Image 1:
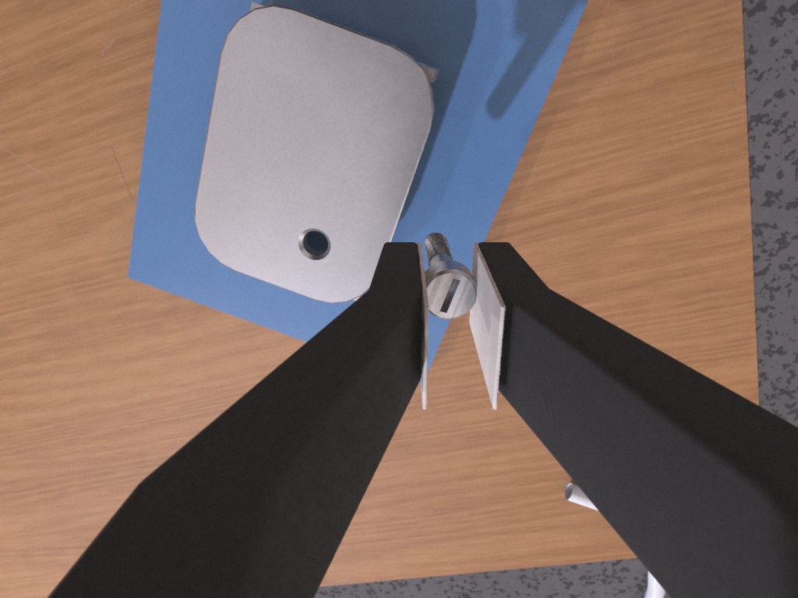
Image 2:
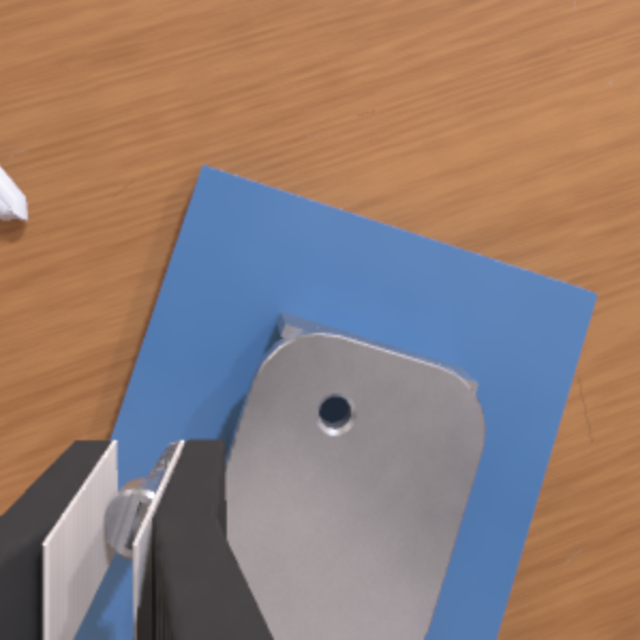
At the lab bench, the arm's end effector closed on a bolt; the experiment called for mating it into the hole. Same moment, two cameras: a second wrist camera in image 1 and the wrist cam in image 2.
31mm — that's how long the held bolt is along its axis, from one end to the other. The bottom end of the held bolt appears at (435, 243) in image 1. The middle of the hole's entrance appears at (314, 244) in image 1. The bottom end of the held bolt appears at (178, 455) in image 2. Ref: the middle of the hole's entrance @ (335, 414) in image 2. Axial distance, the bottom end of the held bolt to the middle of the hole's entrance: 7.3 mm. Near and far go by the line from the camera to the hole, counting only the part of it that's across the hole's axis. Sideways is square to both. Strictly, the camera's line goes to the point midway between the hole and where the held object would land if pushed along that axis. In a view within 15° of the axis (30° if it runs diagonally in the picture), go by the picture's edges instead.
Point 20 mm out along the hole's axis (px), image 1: (292, 269)
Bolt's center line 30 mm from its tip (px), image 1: (449, 293)
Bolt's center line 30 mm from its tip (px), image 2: (137, 523)
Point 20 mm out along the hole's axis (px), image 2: (351, 450)
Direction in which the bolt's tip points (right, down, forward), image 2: [0.04, 0.07, 1.00]
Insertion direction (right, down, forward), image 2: [-0.12, 0.03, 0.99]
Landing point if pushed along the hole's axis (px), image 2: (180, 441)
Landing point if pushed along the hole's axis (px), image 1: (437, 234)
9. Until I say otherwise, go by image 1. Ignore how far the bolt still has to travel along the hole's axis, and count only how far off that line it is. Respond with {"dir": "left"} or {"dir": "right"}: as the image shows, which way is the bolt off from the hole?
{"dir": "right"}
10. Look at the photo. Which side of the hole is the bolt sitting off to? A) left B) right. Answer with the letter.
B
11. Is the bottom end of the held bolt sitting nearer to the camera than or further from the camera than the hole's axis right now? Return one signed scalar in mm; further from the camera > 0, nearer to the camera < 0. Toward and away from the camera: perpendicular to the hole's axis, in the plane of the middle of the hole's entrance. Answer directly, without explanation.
-20.0
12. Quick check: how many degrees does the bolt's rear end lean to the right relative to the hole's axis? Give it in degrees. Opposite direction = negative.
9
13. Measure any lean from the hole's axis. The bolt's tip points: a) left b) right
a
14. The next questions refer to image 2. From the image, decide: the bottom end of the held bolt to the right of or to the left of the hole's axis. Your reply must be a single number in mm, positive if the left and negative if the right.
34.3
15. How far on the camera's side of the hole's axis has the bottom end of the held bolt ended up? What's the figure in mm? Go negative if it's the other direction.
-0.1
